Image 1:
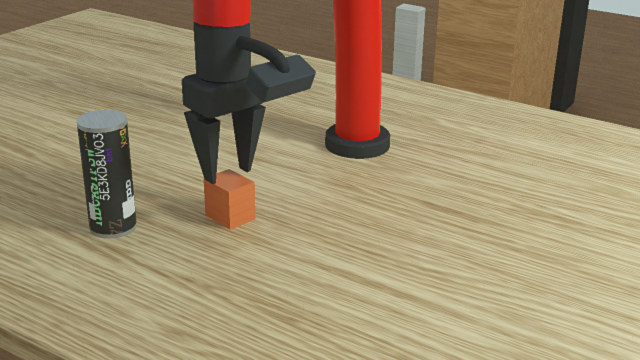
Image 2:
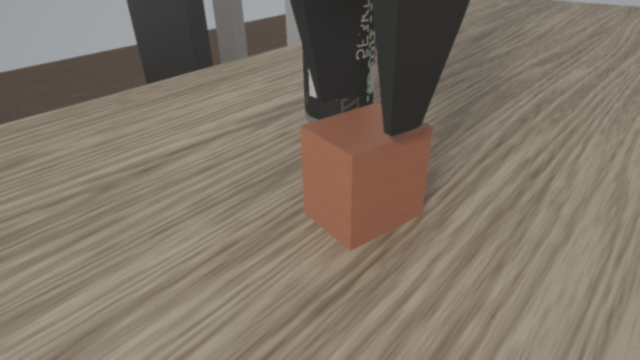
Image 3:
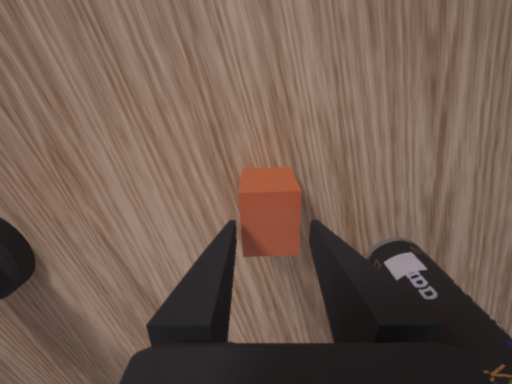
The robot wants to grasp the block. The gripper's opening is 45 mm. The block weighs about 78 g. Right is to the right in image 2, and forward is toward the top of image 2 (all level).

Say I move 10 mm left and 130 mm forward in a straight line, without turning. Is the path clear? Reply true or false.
false
